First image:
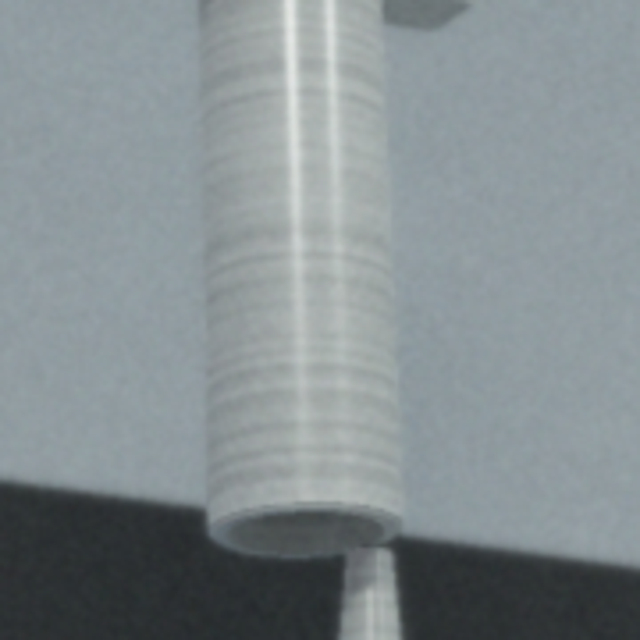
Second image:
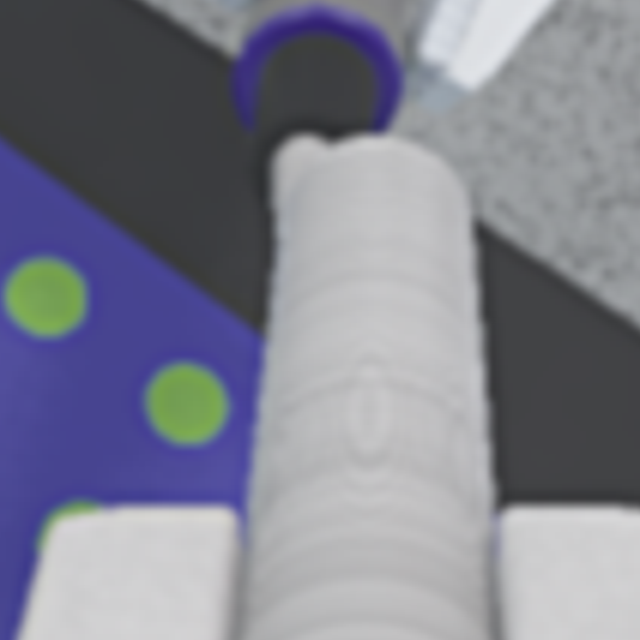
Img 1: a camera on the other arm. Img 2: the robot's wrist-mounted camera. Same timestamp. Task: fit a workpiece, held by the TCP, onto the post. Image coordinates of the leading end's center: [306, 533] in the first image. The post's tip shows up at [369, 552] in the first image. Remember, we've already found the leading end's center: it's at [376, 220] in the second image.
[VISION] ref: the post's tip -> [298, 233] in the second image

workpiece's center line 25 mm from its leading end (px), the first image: [291, 93]
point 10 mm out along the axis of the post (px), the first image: [367, 371]
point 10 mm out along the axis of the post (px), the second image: [287, 319]
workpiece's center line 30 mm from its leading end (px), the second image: [369, 566]
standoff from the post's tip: 0 mm
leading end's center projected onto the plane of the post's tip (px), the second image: [376, 217]
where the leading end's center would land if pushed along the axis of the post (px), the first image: [306, 540]
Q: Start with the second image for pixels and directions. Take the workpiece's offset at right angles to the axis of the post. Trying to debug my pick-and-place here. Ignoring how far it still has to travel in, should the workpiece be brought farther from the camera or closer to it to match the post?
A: Farther
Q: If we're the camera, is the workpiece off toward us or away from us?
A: toward us
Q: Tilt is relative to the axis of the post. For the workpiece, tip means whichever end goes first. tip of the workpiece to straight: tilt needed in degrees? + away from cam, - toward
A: +2°
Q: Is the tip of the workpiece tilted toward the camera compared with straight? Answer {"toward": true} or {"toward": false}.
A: {"toward": true}
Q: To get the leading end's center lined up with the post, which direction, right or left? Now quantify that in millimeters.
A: left, 4 mm
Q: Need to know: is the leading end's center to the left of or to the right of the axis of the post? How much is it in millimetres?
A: right, 4 mm
